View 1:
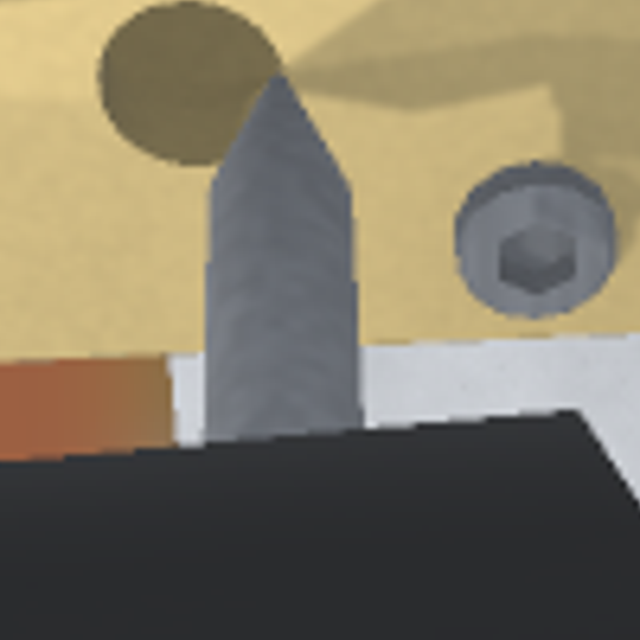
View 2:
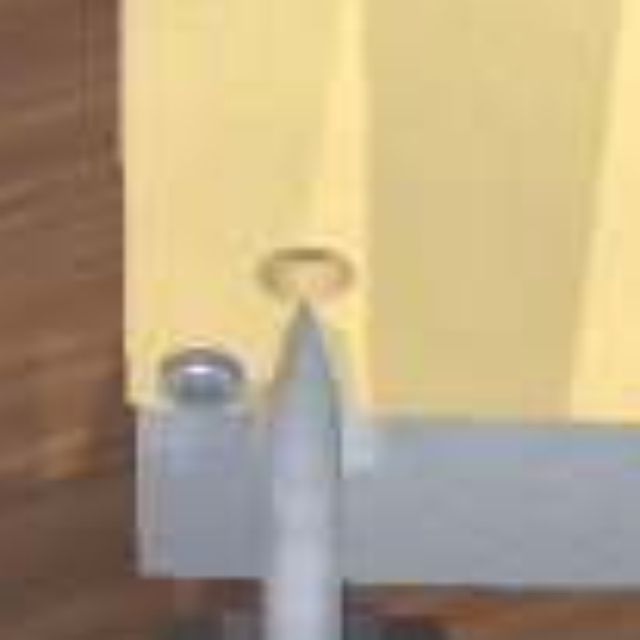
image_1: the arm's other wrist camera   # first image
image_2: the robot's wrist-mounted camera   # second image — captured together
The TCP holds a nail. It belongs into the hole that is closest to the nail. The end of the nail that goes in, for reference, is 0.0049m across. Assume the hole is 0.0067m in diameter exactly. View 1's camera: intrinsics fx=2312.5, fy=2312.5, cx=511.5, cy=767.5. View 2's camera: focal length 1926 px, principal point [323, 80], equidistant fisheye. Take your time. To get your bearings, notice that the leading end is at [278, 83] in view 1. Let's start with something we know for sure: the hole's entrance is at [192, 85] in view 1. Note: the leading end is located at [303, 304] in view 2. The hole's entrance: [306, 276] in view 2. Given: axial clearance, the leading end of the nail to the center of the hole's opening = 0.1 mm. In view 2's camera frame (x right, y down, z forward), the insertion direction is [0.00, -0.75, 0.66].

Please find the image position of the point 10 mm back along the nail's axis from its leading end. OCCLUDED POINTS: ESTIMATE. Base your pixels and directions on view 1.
[281, 252]

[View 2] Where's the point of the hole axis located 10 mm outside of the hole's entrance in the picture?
[305, 402]

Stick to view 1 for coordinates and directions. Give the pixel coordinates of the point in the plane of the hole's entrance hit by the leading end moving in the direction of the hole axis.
[278, 81]

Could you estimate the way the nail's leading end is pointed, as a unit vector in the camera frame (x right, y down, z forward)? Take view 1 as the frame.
[-0.07, -0.75, 0.66]

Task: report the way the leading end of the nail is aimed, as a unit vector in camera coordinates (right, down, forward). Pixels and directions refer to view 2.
[0.00, -0.75, 0.66]

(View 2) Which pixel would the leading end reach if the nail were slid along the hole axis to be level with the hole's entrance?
[304, 302]

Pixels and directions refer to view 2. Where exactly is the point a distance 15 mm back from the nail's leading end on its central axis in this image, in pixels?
[302, 495]

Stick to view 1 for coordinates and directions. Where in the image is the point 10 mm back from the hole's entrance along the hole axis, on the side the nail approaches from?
[187, 255]

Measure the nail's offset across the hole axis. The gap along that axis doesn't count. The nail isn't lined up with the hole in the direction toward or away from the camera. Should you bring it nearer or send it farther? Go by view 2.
Nearer

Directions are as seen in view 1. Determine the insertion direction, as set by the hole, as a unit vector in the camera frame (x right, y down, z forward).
[-0.07, -0.75, 0.66]

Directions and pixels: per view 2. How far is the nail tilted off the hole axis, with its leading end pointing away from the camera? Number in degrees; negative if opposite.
0

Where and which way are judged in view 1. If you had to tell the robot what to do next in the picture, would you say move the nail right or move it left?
I'd say move it left.

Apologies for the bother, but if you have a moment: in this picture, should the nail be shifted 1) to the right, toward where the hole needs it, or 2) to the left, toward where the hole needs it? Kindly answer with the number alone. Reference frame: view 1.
2
